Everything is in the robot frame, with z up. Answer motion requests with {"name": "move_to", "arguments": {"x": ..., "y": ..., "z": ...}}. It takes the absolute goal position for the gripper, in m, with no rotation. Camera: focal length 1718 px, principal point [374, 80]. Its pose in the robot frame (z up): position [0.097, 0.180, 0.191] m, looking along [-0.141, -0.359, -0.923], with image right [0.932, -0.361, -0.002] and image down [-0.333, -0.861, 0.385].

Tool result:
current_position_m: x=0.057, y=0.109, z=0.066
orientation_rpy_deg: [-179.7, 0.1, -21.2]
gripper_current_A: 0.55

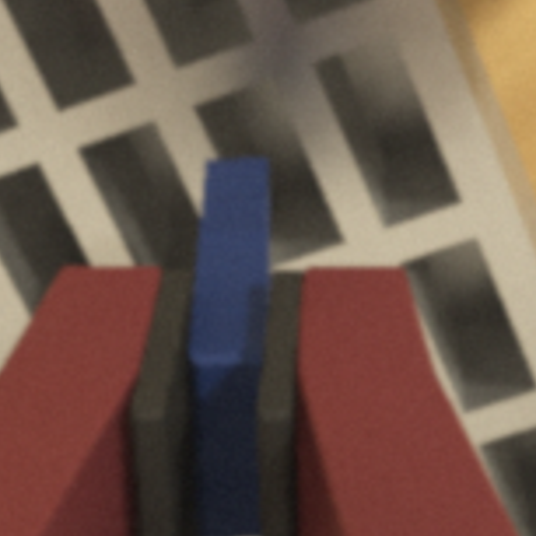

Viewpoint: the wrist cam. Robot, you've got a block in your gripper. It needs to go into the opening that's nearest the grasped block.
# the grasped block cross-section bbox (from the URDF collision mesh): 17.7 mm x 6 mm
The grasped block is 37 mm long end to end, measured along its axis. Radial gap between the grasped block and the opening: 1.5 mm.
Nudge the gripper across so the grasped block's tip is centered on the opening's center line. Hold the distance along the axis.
{"name": "move_to", "arguments": {"x": 0.060, "y": 0.109, "z": 0.066}}

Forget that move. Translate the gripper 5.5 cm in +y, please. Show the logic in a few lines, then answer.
Now at x=0.057, y=0.109, z=0.066
Move by x=0.000, y=0.055, z=0.000
x: 0.057 + 0.000 = 0.057
y: 0.109 + 0.055 = 0.164
z: 0.066 + 0.000 = 0.066
=> {"name": "move_to", "arguments": {"x": 0.057, "y": 0.164, "z": 0.066}}
